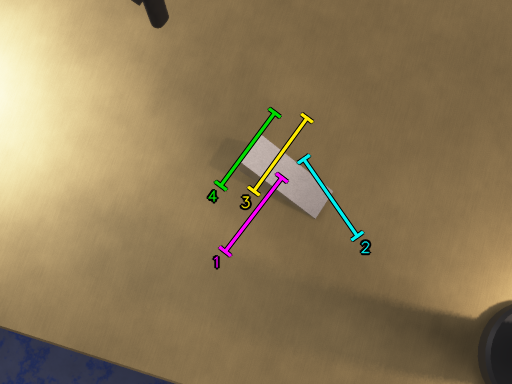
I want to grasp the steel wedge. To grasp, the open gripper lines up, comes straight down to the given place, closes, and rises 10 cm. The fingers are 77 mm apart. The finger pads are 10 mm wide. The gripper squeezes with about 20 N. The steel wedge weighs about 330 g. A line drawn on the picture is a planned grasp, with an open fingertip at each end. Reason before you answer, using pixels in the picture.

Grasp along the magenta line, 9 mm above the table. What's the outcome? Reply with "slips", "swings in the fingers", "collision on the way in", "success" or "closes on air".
Open fingertips: [225, 251] and [281, 177]
Way in: a finger hits the steel wedge at [281, 166].
Answer: collision on the way in
